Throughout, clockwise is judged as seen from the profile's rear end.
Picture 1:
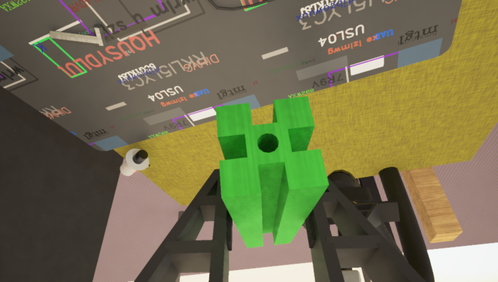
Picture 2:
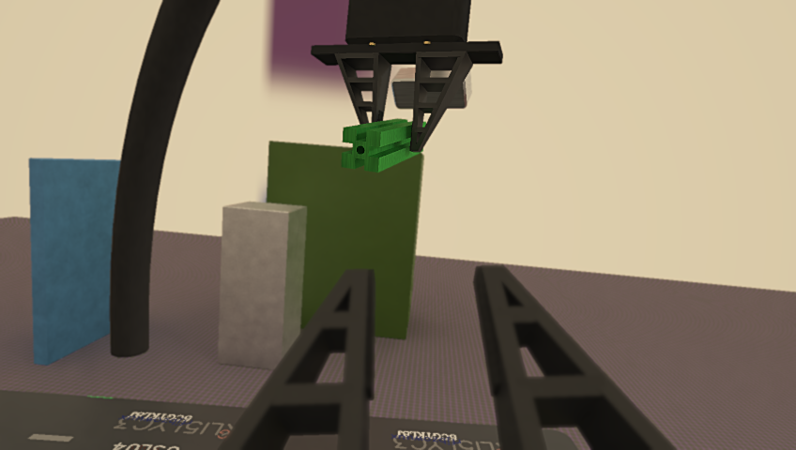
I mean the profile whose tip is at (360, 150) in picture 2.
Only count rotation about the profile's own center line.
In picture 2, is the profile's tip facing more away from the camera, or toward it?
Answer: Toward
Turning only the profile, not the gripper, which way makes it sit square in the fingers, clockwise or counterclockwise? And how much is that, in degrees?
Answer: 5 degrees clockwise
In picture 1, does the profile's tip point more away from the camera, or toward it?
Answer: Away
